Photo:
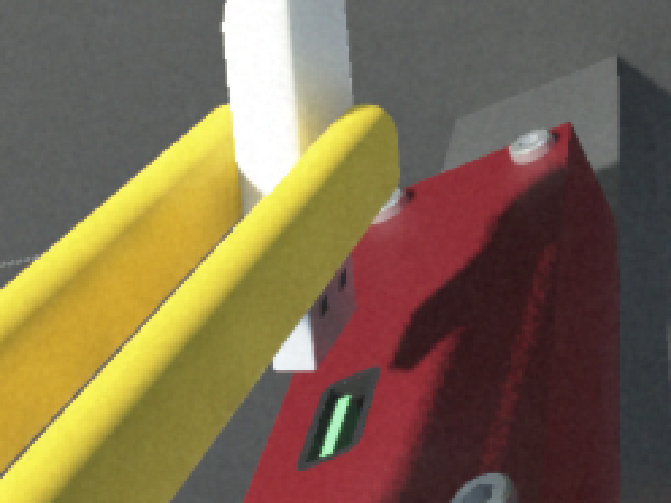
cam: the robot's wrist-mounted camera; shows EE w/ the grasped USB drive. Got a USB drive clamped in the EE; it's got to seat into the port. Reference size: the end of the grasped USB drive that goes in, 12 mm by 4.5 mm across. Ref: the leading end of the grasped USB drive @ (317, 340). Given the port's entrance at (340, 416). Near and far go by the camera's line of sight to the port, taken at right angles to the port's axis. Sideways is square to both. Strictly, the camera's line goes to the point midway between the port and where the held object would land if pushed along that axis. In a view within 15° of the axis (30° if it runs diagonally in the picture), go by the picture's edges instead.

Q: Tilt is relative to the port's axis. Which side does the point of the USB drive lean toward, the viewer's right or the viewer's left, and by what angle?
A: The viewer's left, 18.7°

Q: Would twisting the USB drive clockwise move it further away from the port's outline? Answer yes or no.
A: Yes

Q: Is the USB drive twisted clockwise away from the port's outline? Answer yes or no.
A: Yes

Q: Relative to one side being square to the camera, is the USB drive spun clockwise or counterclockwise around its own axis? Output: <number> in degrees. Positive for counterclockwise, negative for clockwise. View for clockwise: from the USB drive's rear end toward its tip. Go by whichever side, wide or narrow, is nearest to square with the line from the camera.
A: -24.3

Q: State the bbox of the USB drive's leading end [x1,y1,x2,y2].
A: [273, 309, 357, 373]

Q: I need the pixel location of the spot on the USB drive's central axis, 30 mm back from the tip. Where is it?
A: (293, 82)

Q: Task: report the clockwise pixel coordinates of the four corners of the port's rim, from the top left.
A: (330, 389), (372, 371), (350, 445), (304, 464)

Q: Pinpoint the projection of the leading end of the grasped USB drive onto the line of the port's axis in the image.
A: (302, 348)

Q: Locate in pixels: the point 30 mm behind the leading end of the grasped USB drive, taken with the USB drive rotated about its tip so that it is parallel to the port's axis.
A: (187, 108)

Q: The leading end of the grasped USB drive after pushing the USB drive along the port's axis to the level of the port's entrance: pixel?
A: (354, 407)
